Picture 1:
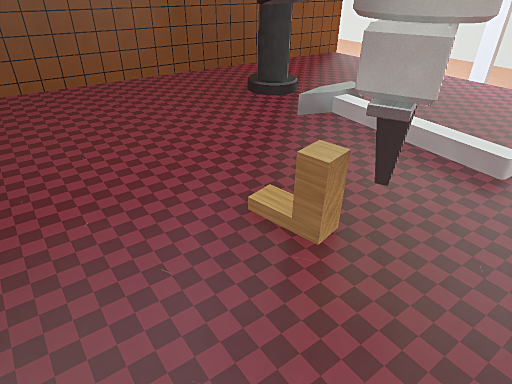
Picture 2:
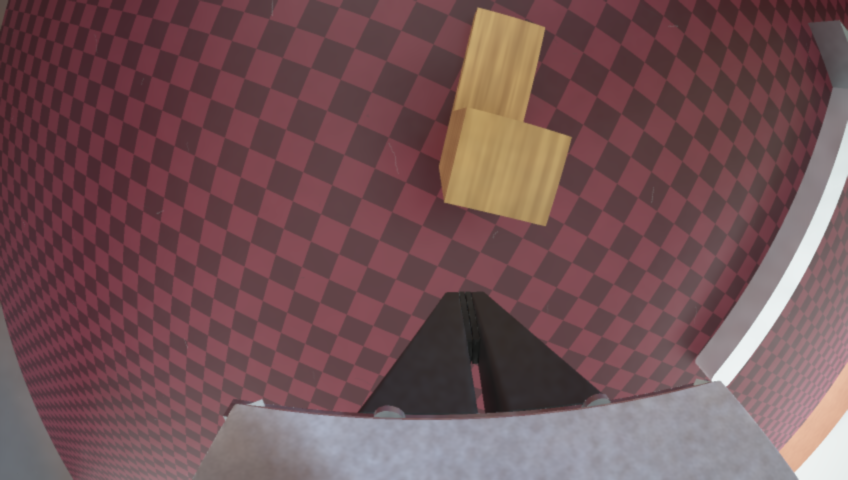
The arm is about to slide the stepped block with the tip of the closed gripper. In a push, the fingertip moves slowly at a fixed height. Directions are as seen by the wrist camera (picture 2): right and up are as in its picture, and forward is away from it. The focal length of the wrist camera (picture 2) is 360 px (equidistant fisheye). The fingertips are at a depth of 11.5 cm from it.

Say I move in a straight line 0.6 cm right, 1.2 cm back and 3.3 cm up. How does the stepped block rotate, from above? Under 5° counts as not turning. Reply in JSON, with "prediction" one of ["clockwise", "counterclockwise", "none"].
{"prediction": "none"}

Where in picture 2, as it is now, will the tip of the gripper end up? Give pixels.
[491, 196]

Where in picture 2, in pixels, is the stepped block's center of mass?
[491, 130]

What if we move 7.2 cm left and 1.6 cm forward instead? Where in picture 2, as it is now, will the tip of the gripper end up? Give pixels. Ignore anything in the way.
[272, 291]

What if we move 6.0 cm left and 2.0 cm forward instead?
[305, 291]

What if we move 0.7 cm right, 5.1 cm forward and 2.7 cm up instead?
[467, 224]
